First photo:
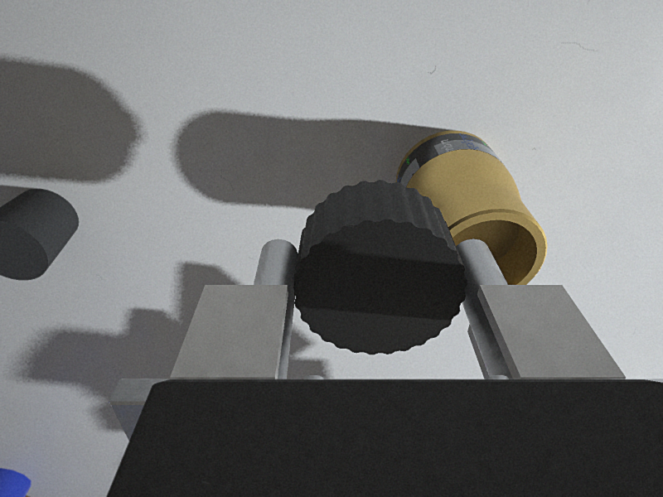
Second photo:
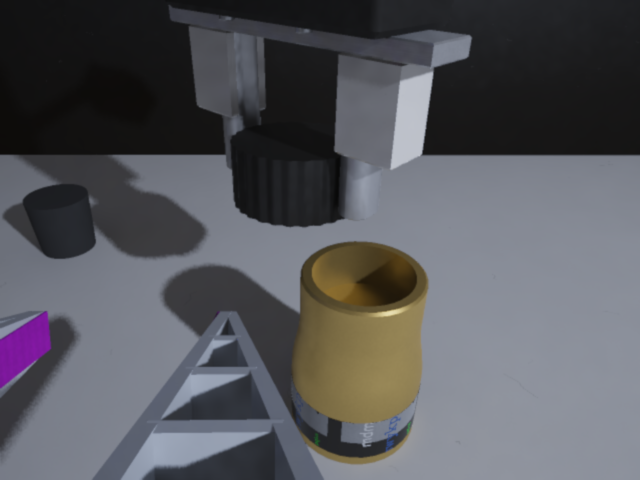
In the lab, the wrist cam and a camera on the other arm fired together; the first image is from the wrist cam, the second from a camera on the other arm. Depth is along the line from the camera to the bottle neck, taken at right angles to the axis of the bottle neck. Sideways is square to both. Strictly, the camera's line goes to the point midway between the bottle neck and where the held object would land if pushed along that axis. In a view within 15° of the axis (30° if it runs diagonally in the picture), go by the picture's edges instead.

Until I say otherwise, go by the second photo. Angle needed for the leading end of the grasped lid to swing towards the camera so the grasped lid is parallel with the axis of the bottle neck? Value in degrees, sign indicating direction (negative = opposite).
-3

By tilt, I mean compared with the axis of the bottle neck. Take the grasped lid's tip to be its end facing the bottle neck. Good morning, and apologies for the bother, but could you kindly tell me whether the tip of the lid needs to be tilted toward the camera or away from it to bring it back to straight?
Away

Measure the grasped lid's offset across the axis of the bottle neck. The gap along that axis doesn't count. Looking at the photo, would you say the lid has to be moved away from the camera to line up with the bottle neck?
No

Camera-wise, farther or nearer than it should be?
Farther
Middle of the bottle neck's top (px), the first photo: (486, 261)
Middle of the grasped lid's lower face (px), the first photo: (374, 248)
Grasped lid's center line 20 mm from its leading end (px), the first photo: (377, 285)
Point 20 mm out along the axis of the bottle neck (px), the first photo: (505, 298)
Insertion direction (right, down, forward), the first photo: [0.00, -0.58, 0.82]
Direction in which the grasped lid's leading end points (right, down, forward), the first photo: [0.03, -0.55, 0.84]
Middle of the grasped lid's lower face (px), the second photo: (297, 199)
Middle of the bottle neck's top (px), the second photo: (364, 273)
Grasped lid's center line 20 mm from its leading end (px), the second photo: (297, 149)
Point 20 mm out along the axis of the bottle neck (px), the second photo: (368, 221)
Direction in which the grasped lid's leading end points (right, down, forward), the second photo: [-0.03, 0.88, 0.48]
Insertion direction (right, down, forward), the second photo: [-0.03, 0.86, 0.52]
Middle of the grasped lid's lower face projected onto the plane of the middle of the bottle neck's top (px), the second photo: (297, 218)
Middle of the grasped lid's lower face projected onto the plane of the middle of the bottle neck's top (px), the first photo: (371, 233)
